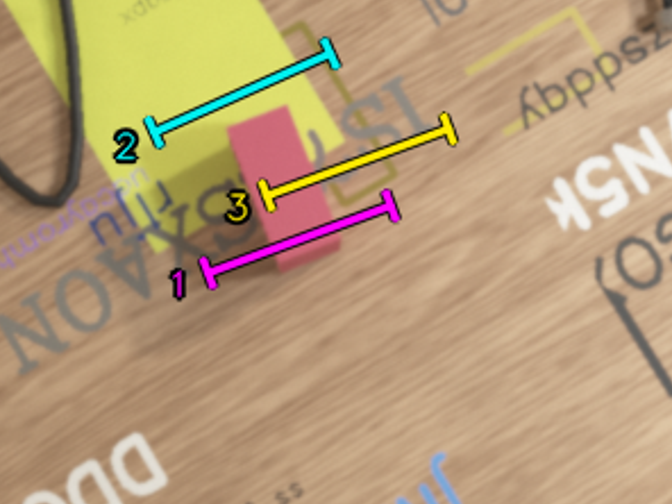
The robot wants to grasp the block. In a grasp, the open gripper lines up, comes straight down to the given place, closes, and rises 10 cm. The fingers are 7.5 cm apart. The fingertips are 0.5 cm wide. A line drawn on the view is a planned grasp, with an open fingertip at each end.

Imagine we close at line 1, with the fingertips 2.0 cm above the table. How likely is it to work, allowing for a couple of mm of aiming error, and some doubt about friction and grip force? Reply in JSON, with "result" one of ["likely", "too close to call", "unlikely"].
{"result": "likely"}
